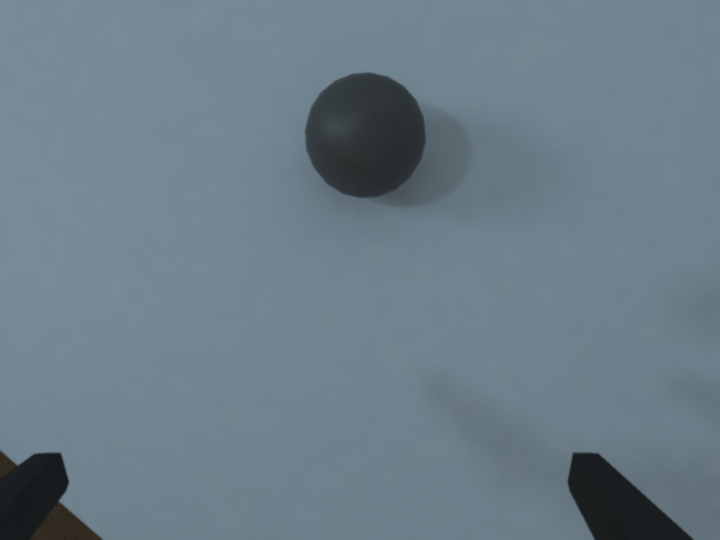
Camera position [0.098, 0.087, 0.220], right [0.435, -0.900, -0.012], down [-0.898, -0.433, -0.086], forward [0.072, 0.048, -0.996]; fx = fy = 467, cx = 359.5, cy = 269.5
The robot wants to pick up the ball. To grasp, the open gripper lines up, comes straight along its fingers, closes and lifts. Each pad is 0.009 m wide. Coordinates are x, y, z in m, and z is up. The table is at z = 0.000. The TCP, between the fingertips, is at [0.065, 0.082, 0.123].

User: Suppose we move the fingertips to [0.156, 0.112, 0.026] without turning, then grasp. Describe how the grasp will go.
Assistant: It's held firmly, and lifts cleanly.
